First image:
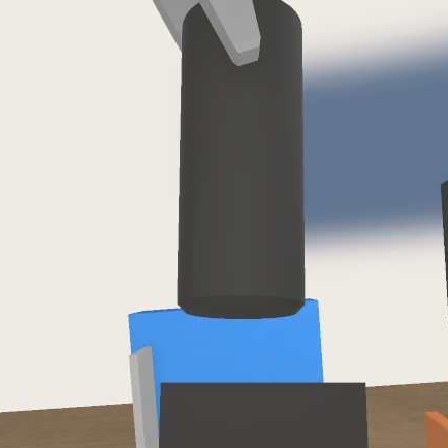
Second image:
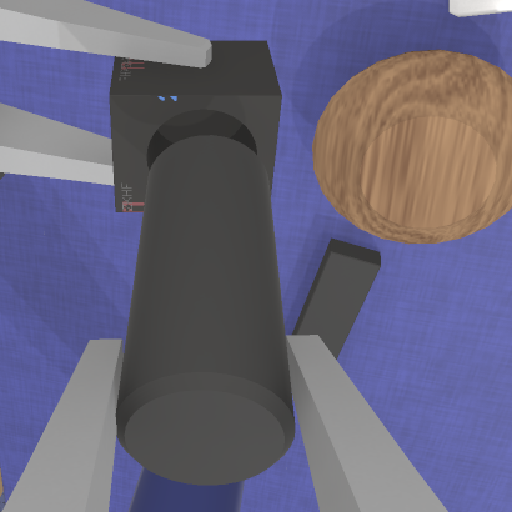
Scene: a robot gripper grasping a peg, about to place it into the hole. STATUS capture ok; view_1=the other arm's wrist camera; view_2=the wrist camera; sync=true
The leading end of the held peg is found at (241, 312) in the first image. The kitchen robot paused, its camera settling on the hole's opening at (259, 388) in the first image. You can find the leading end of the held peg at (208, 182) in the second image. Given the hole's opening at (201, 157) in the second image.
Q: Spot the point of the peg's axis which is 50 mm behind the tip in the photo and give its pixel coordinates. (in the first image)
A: (241, 122)
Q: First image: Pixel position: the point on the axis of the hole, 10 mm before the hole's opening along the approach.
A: (259, 347)
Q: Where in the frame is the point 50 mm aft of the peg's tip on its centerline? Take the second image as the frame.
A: (205, 323)
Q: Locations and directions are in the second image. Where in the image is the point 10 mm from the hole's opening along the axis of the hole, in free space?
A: (203, 177)
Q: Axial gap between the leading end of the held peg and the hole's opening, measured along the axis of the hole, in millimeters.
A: 18.7 mm
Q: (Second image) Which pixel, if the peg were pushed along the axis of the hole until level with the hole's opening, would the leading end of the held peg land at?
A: (205, 144)
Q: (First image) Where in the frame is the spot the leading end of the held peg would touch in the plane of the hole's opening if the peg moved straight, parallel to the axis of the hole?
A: (240, 388)
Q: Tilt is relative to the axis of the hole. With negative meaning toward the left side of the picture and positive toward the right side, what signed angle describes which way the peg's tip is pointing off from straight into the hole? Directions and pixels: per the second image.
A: +3°
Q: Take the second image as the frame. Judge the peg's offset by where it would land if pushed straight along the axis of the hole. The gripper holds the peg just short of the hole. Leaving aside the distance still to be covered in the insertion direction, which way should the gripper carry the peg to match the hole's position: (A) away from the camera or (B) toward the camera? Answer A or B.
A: A
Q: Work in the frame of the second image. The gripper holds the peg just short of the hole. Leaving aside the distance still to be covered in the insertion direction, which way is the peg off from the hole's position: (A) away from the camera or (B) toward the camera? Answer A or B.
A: B
